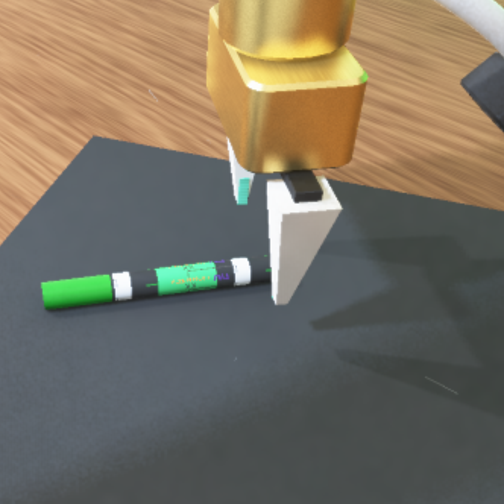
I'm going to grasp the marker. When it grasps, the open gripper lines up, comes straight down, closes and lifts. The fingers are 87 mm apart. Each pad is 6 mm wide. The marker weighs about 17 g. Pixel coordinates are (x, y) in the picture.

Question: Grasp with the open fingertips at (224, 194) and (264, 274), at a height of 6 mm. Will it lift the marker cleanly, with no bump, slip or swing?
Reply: No
